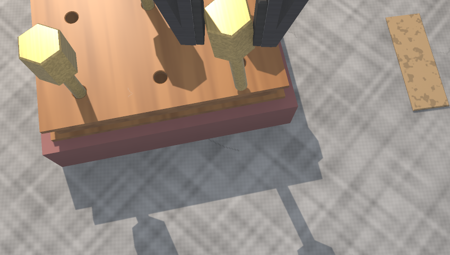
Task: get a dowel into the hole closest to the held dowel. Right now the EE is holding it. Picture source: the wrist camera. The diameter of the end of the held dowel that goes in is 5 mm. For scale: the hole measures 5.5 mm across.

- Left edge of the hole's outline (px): (232, 62)
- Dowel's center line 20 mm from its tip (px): (236, 62)
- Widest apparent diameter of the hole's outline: 14 px
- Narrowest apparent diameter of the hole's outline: 12 px
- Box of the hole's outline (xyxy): [232, 56, 246, 68]

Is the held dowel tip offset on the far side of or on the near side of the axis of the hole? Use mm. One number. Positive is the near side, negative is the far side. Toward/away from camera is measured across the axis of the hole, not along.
11

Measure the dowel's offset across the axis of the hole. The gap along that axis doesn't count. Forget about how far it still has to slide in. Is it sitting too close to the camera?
Yes

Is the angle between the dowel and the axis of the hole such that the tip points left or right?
Right

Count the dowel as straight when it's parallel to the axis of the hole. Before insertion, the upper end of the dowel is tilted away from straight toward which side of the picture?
Left
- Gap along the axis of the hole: 2 mm

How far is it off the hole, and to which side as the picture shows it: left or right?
1 mm to the right

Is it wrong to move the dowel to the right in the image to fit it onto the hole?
Yes
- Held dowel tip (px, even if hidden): (241, 85)
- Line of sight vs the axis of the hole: 27°

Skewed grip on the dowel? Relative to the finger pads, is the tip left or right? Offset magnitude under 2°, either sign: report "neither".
Right
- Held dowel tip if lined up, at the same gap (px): (239, 60)
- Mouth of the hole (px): (239, 62)
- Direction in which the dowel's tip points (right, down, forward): [0.12, 0.31, 0.94]
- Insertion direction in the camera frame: [0.00, 0.31, 0.95]
